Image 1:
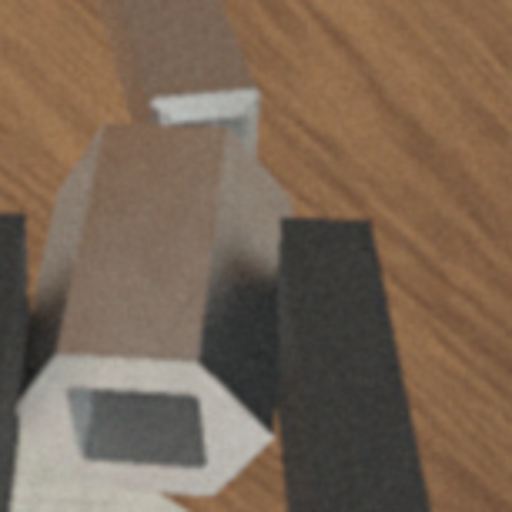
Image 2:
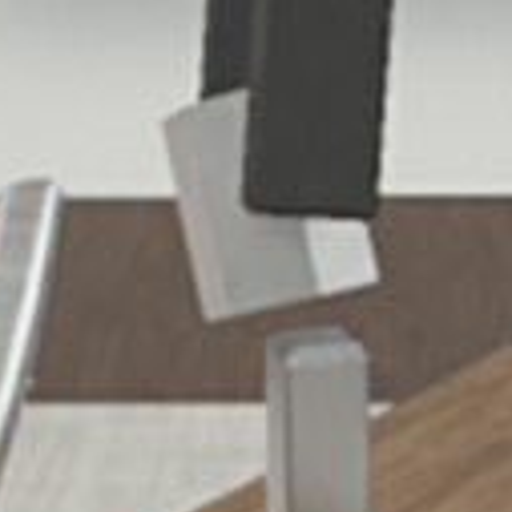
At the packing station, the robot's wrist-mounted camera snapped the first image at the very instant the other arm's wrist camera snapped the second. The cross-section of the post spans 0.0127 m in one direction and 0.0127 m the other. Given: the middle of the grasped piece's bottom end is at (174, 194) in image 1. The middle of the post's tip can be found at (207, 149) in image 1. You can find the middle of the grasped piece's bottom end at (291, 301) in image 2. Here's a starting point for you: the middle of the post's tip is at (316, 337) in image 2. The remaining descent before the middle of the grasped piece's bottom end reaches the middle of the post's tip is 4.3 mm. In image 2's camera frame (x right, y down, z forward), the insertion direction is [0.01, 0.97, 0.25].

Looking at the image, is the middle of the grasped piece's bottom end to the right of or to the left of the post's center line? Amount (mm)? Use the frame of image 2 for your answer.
Left, 4 mm
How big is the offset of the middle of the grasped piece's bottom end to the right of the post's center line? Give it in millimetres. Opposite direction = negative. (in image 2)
-4
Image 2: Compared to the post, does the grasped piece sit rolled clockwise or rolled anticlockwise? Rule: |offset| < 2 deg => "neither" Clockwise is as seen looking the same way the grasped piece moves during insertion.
Anticlockwise
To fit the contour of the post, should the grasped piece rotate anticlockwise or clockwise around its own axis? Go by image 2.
Clockwise
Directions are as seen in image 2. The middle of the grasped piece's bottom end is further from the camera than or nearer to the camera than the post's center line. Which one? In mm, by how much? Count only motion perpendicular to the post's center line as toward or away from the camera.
Further, 4 mm
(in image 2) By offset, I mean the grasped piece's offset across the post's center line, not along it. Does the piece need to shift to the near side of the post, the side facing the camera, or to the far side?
near
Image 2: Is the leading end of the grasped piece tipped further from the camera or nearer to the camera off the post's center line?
Nearer
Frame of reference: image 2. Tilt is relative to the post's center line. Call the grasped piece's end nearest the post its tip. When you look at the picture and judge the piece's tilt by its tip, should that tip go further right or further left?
The tip should go further left.
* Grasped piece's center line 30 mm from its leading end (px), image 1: (138, 421)
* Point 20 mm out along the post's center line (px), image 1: (248, 267)
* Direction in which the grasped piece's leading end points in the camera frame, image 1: [0.14, -0.70, 0.70]
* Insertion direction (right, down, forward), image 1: [-0.17, -0.58, 0.80]
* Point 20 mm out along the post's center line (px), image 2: (316, 203)
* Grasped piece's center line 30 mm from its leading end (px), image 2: (245, 105)
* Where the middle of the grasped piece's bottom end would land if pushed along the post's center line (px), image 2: (291, 329)
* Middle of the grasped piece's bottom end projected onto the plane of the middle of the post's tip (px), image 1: (167, 170)
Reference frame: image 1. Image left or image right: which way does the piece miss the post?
Image left
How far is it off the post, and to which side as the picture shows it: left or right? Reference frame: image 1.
5 mm to the left
